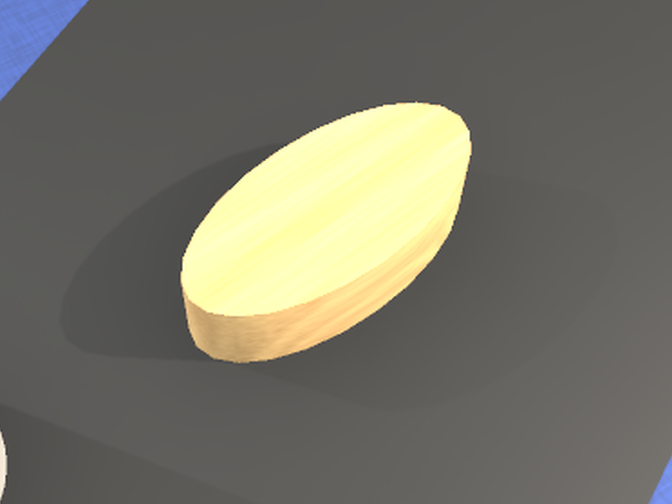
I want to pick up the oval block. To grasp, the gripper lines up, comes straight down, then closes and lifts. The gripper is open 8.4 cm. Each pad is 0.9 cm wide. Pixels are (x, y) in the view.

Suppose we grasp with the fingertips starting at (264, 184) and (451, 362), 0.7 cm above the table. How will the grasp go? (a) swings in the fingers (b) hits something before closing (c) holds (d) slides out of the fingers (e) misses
c
